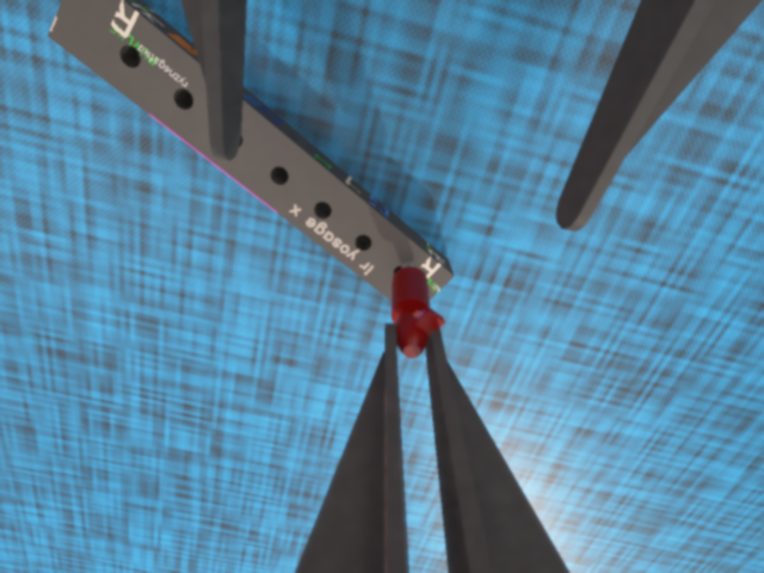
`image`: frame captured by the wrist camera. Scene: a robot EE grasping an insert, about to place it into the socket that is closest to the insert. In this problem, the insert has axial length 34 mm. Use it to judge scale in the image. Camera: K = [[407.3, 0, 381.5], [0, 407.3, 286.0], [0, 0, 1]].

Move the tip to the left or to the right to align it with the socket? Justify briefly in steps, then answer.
Tip at [409, 267], socket at [401, 273]
Gap along the axis ≈ 1.6 mm
Pushed straight in, it lands at [409, 265]
Its miss has a component of 8.3 px to the right
Scale that way ≈ 3.53 px/mm
Offset = 8.3 / 3.53 = 2.4 mm
So: Left
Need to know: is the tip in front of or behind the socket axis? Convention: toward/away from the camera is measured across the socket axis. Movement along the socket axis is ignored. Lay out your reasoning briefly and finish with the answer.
Tip at [409, 267], socket at [401, 273]
Gap along the axis ≈ 1.6 mm
Pushed straight in, it lands at [409, 265]
Its miss has a component of 7.1 px toward the viewer
Scale that way ≈ 3.26 px/mm
Offset = 7.1 / 3.26 = 2.2 mm
So: In front
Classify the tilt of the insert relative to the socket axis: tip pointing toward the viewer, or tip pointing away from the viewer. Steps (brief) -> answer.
Tip at [409, 267]
30 mm back along its center line: [411, 339]
If it were straight, that would be at [414, 321]
The difference has a component of 18.7 px away from the viewer
At about 4.0 px/mm, that's 18.7 / 4.0 = 4.7 mm
Its back end leans asin(4.7 / 30) = 9° that way, so its tip points toward the viewer
So: Toward
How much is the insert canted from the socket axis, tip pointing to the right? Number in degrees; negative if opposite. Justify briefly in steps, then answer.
Tip at [409, 267]
30 mm back along its center line: [411, 339]
If it were straight, that would be at [414, 321]
The difference has a component of 3.5 px to the left
At about 4.66 px/mm, that's 3.5 / 4.66 = 0.8 mm
Its back end leans asin(0.8 / 30) = 2° that way, so its tip points to the right
So: 2
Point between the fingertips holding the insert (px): [410, 330]
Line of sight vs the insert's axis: 31°
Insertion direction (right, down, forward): [0.03, -0.42, 0.91]
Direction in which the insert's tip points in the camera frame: [0.04, -0.56, 0.83]
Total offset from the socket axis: 3.2 mm
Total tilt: 9°
